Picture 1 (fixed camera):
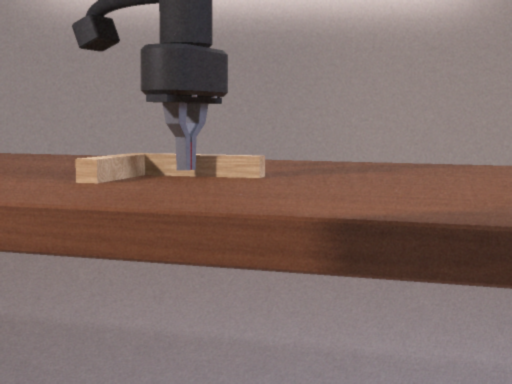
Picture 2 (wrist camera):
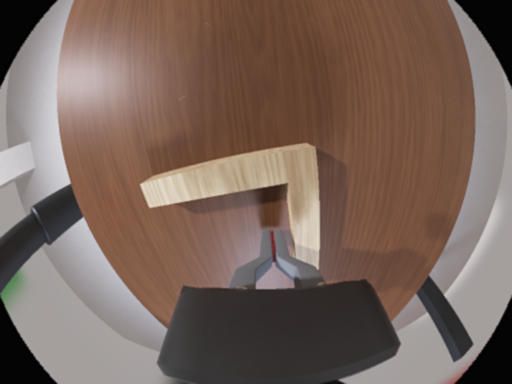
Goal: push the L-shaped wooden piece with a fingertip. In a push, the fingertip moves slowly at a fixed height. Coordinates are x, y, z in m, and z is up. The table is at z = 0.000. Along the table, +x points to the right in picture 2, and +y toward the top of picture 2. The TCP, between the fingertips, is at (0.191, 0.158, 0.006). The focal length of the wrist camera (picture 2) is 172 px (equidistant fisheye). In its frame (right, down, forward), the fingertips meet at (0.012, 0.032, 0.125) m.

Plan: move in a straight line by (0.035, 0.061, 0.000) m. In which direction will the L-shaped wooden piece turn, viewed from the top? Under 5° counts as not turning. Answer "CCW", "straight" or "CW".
CCW

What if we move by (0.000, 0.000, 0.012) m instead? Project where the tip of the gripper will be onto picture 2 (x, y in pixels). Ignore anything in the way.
(272, 245)

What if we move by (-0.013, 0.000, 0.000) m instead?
(254, 235)
